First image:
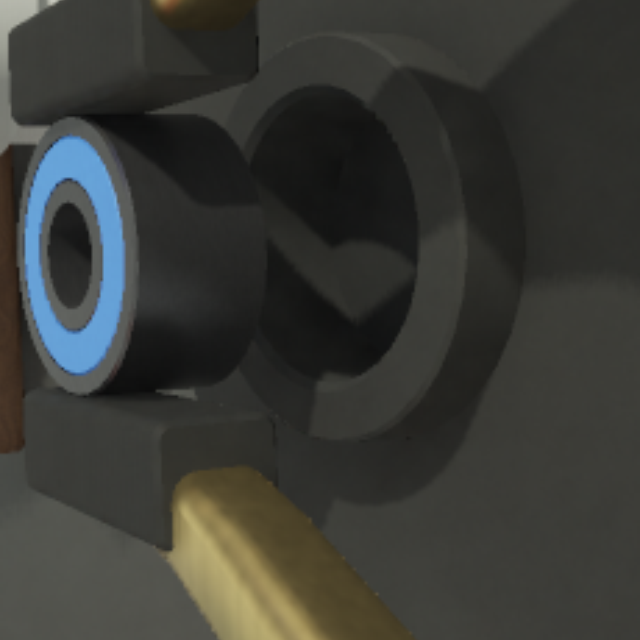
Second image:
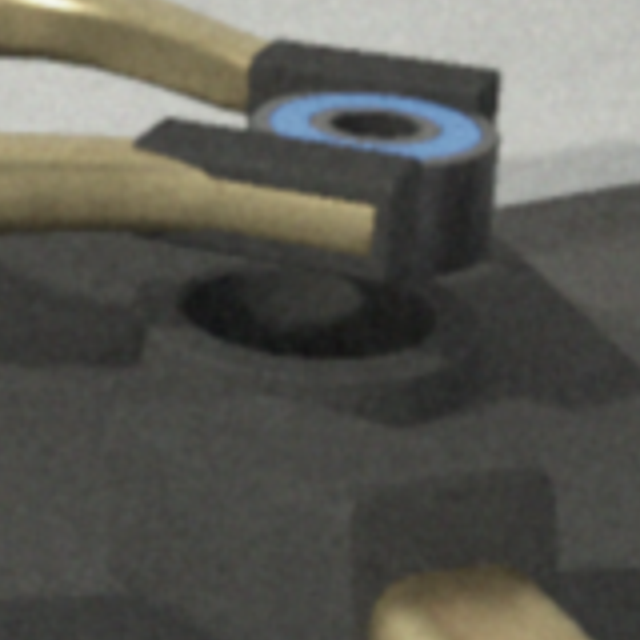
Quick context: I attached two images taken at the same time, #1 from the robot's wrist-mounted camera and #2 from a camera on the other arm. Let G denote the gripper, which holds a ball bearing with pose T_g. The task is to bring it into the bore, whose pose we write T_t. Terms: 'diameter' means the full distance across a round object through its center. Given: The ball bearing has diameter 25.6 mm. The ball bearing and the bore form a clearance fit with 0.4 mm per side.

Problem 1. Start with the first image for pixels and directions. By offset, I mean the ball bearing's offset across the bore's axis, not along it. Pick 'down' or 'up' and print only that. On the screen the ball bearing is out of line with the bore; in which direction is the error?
down
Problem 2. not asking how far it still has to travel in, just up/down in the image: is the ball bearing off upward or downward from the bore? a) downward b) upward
a
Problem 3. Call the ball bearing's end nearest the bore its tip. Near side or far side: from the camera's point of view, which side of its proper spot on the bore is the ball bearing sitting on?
Far side
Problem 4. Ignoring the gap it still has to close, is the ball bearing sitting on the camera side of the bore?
No
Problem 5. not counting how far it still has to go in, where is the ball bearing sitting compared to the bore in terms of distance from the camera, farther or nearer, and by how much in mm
farther, 6 mm
